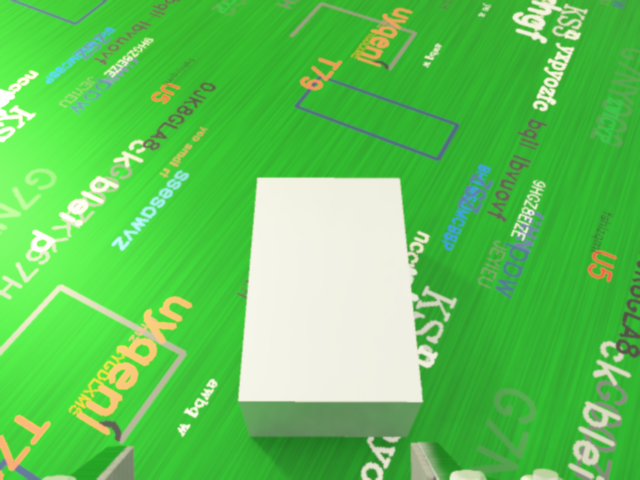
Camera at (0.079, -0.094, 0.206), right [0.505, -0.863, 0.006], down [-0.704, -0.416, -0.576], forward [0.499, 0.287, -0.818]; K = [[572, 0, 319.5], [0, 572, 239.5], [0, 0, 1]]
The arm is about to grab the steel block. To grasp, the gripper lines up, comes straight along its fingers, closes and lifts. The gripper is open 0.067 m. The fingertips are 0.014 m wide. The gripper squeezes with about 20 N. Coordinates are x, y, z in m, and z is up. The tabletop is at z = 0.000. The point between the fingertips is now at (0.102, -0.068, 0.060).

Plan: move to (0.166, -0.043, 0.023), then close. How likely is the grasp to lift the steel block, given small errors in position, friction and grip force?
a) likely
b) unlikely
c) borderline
a
